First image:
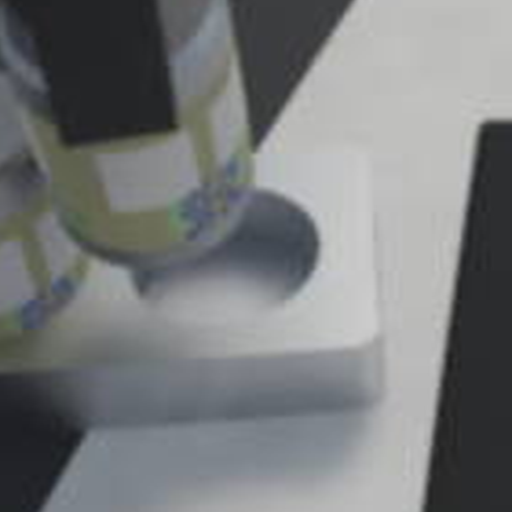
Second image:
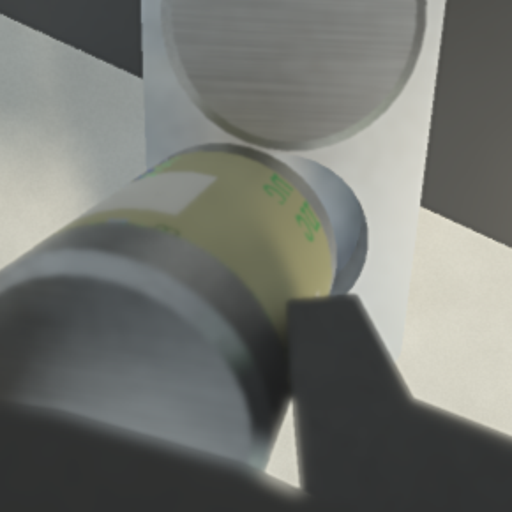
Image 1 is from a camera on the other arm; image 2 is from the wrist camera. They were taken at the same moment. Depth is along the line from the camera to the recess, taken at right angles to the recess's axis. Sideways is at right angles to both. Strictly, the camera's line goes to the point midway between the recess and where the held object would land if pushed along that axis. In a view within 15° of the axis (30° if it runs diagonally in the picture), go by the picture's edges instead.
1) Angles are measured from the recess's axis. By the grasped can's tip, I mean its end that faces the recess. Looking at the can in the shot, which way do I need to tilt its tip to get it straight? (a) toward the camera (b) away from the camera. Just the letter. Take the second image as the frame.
b
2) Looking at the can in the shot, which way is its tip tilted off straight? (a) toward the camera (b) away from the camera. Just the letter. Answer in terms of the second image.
a
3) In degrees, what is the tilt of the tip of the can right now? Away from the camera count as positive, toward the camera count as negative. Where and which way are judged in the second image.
-1.9°
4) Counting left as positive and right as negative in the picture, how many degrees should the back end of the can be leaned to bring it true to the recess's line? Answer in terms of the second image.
-13.0°
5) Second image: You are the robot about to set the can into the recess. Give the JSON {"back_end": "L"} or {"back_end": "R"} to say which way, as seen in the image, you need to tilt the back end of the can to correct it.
{"back_end": "R"}
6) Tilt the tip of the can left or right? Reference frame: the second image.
Left
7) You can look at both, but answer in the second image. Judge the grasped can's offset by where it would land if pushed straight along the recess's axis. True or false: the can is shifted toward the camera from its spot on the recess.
True
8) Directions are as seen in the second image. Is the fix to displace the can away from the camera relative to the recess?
Yes
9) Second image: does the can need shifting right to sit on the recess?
yes
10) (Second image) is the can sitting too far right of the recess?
no
